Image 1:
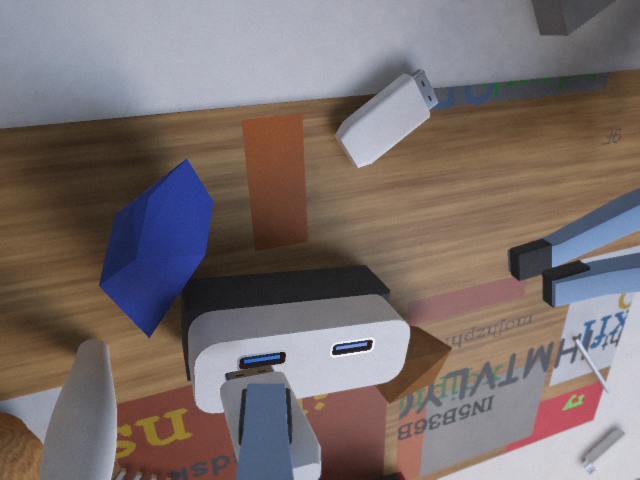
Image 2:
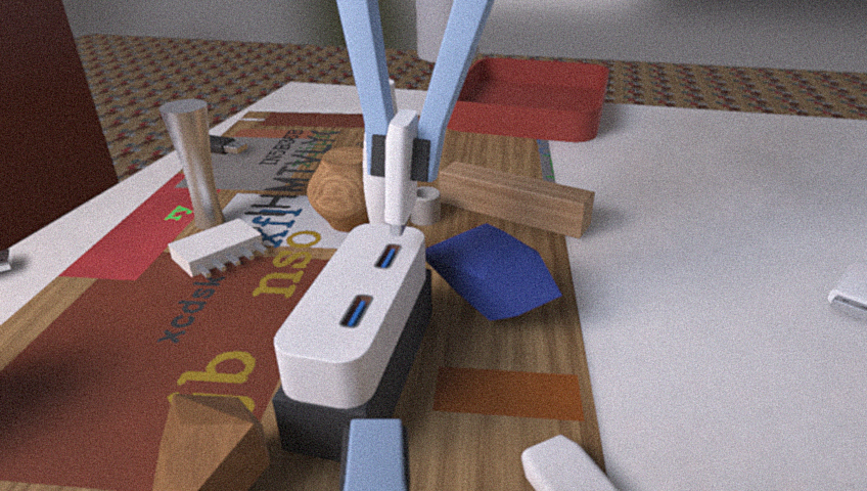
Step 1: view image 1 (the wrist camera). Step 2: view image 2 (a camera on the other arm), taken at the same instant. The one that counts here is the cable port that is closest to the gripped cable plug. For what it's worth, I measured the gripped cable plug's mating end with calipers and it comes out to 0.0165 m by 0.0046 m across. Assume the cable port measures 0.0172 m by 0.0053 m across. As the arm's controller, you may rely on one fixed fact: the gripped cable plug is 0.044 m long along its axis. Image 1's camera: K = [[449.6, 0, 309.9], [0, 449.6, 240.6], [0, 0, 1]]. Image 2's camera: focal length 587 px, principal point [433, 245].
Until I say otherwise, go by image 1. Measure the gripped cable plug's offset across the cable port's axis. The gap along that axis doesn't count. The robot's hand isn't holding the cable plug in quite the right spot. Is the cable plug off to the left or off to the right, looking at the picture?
It's off to the left.

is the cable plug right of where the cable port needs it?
no

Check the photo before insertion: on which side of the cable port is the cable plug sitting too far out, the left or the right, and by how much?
The left, 6 mm

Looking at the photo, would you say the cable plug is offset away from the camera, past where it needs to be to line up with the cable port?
No

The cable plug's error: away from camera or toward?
Toward the camera.

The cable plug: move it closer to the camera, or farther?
Farther

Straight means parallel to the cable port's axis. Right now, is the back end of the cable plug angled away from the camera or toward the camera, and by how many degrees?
Toward the camera, 4 degrees
